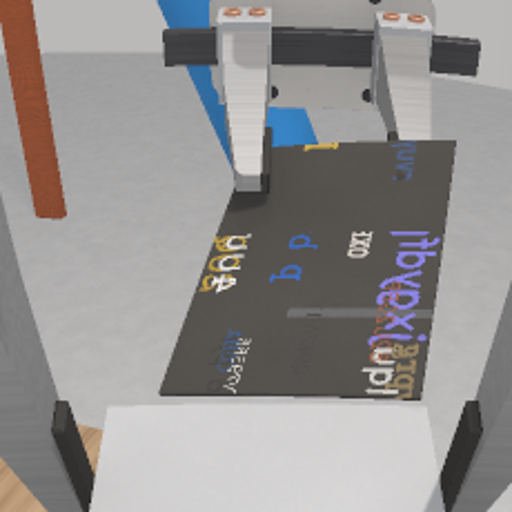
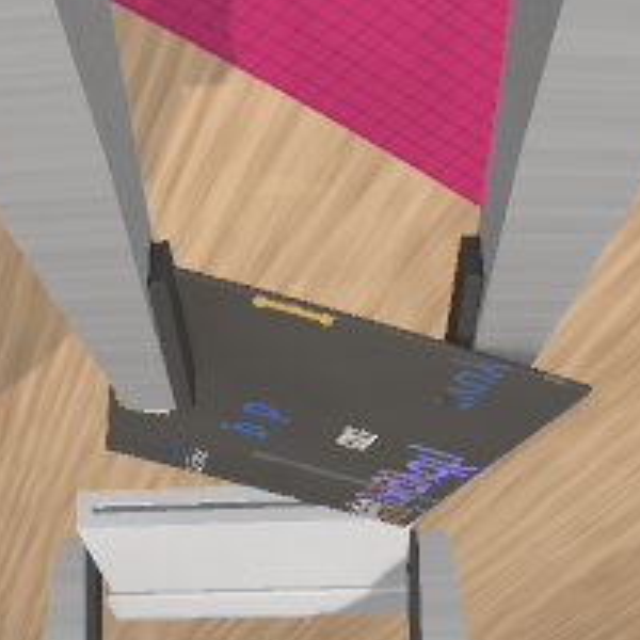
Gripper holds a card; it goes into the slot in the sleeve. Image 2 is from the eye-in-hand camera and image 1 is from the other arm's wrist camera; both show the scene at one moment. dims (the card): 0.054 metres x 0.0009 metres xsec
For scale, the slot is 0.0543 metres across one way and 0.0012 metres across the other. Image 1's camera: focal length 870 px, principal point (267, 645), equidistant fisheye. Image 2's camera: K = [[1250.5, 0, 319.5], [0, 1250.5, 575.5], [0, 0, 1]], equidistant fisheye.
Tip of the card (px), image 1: (283, 395)
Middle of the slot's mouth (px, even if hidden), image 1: (267, 417)
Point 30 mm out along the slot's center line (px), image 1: (267, 324)
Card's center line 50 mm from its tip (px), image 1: (327, 230)
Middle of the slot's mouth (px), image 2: (241, 504)
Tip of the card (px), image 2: (256, 486)
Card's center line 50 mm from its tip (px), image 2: (305, 409)
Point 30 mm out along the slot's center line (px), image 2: (224, 429)
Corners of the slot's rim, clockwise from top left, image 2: (98, 506), (387, 496), (387, 503), (98, 512)
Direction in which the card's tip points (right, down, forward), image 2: [-0.18, 0.14, 0.97]
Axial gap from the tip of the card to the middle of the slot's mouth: 7 mm
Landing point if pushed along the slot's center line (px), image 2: (259, 501)
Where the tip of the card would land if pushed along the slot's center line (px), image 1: (284, 419)
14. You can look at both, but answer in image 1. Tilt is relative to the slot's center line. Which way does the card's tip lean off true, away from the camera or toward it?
Away
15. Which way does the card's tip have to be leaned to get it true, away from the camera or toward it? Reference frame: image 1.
Toward
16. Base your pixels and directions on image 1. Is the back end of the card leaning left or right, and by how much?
Right, 12°
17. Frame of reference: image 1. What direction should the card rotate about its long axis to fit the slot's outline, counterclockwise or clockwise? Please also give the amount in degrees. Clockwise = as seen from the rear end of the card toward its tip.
Counterclockwise, 13 degrees
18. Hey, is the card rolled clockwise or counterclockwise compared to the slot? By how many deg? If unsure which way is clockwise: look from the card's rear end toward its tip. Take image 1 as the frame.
Clockwise, 13 degrees
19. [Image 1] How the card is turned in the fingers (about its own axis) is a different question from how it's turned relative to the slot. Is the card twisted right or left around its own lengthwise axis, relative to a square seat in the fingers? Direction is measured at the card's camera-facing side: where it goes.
Left
